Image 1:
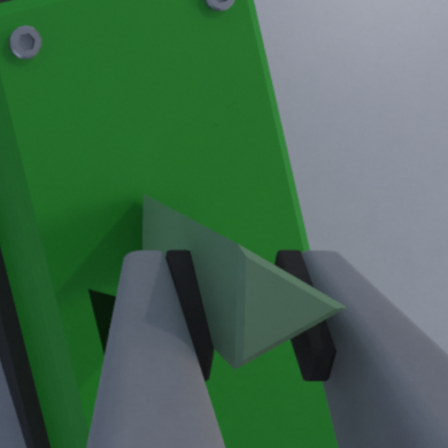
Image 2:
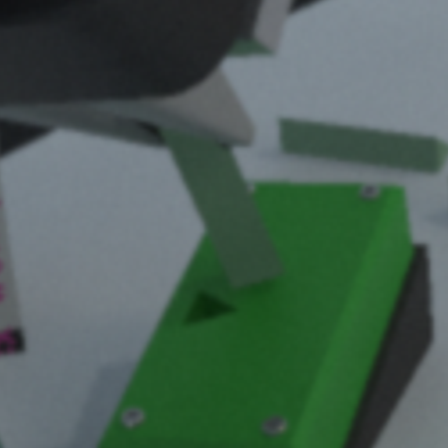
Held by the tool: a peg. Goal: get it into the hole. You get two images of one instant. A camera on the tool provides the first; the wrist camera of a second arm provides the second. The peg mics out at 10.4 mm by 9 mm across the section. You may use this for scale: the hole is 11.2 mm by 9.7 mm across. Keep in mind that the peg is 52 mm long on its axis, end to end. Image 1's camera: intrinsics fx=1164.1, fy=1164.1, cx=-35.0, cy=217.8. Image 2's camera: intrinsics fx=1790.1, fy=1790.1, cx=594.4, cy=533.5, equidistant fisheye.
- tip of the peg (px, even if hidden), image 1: [165, 234]
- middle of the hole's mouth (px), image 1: [122, 324]
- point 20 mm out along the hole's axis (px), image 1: [181, 349]
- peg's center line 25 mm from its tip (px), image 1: [206, 262]
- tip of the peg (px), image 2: [261, 274]
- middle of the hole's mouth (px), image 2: [206, 308]
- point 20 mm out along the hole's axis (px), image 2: [185, 220]
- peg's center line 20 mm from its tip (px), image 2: [222, 188]
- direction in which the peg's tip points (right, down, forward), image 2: [0.25, 0.69, 0.68]
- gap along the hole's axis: 1 mm
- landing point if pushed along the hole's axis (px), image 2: [262, 278]
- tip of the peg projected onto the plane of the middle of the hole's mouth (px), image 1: [163, 234]
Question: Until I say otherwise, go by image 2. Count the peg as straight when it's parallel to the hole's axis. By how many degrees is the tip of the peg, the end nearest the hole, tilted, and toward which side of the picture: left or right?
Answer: 10.6° to the right
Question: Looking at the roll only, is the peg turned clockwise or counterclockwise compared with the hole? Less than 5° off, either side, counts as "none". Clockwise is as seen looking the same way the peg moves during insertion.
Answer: clockwise
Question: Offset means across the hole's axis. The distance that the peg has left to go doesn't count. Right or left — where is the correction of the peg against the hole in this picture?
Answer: Left
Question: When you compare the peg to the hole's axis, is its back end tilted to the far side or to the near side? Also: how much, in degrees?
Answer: 4.7° to the far side
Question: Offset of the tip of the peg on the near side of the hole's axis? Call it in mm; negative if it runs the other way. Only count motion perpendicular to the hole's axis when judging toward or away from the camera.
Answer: -5
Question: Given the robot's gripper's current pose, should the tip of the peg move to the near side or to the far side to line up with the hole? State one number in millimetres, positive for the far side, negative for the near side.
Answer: -5
